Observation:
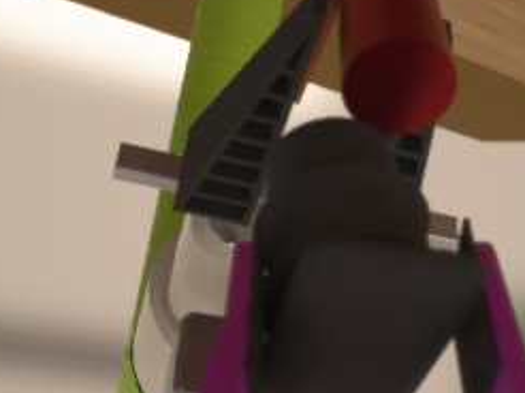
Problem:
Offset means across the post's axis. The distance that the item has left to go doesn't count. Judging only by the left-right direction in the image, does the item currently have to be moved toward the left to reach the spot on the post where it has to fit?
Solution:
No
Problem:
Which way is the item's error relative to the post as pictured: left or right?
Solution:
Left
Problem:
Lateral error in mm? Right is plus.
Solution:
-14.7 mm
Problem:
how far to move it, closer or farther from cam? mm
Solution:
closer, 16.5 mm
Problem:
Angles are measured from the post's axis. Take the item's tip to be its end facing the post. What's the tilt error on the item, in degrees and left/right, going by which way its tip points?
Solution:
6° left
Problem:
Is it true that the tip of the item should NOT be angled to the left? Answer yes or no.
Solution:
yes
